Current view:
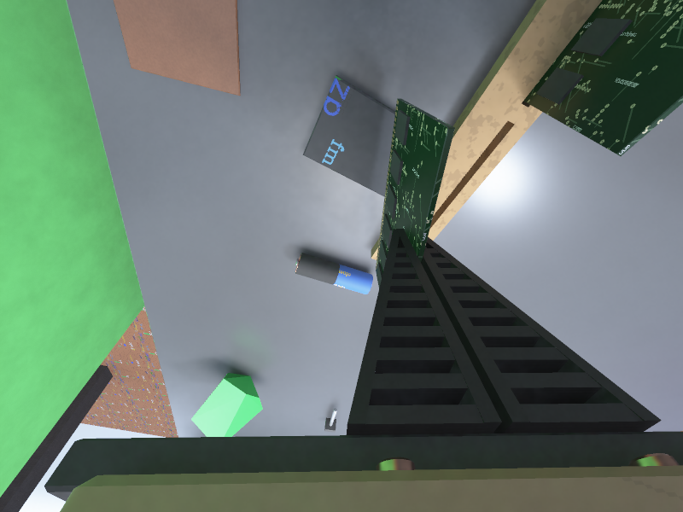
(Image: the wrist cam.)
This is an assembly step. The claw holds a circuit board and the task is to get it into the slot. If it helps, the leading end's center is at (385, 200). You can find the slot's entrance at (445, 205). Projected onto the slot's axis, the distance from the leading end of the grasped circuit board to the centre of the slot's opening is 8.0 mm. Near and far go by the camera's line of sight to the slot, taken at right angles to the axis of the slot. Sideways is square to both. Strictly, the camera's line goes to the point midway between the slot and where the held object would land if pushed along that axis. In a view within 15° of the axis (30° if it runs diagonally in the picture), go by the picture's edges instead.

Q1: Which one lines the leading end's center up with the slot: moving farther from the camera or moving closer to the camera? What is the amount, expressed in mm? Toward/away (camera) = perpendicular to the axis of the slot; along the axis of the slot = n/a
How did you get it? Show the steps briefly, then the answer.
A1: Leading end at (385, 200), slot at (445, 205)
Gap along the axis ≈ 8.0 mm
Pushed straight in, it lands at (384, 191)
Its miss has a component of 30.6 px closer to the camera
Scale that way ≈ 1.68 px/mm
Offset = 30.6 / 1.68 = 18.2 mm
Final answer: 18.2 mm farther
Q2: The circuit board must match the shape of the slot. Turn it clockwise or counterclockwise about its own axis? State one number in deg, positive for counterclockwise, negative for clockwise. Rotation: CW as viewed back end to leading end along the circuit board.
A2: -21
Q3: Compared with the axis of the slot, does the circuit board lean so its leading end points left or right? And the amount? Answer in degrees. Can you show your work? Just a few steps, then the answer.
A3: Leading end at (385, 200)
20 mm back along its center line: (393, 219)
If it were straight, that would be at (388, 224)
The difference has a component of 6.0 px right
At about 2.39 px/mm, that's 6.0 / 2.39 = 2.5 mm
Its back end leans asin(2.5 / 20) = 7° that way, so its leading end points left
Final answer: 7° left
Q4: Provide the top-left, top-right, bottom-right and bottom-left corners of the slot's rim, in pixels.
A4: (507, 121), (514, 124), (403, 261), (398, 259)
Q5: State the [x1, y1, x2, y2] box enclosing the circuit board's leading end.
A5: [375, 104, 400, 266]
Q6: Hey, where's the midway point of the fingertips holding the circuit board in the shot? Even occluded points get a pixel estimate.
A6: (402, 248)
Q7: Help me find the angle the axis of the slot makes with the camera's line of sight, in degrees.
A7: 35
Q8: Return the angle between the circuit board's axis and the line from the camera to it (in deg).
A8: 26
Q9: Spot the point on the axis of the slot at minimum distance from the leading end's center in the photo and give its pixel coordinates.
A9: (448, 214)
